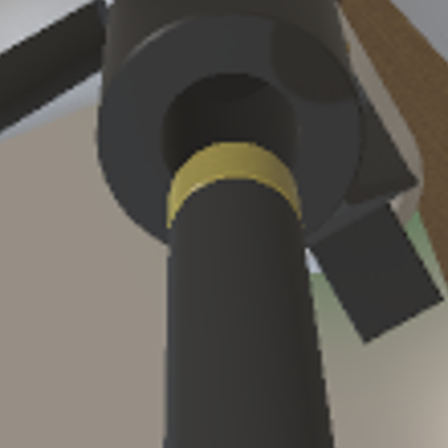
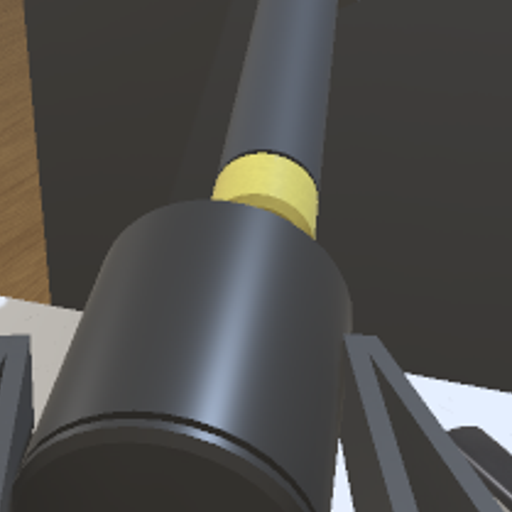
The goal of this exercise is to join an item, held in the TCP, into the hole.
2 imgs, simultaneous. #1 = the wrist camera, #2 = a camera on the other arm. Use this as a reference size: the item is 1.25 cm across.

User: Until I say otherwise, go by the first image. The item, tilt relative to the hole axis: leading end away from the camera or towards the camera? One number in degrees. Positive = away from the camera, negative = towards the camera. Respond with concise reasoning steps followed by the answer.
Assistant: Leading end at (233, 199)
30 mm back along its center line: (241, 328)
If it were straight, that would be at (243, 342)
The difference has a component of 14.1 px towards the camera
At about 10.75 px/mm, that's 14.1 / 10.75 = 1.3 mm
Its tail end leans asin(1.3 / 30) = 2° that way, so its leading end points away from the camera
So: 2

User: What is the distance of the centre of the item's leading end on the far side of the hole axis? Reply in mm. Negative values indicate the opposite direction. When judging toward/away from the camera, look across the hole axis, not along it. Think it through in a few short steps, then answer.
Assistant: The first image: leading end at (233, 199), hole at (230, 139)
The second image: leading end at (257, 245), hole at (224, 303)
Let g be the gap along the axis, d the offset away from the first image's camera, and s the offset to the right in the first image
s ≈ -0.1 mm
In the first image it looks 5.8 mm out along the axis: 0.37 g + 0.93 d = 5.8
In the second image it looks 7.2 mm out along the axis: 0.65 g + 0.45 d - 0.62 s = 7.2
Solving: g = 9.2 mm, d = 2.6 mm
So: 2.6
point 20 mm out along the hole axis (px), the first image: (236, 219)
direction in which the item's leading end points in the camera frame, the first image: [0.01, -0.32, 0.95]
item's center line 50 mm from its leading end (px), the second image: (290, 48)
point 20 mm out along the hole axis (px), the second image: (250, 198)
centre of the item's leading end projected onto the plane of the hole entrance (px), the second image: (245, 296)
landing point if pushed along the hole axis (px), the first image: (231, 162)

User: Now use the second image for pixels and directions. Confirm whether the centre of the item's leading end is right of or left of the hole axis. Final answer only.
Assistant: right
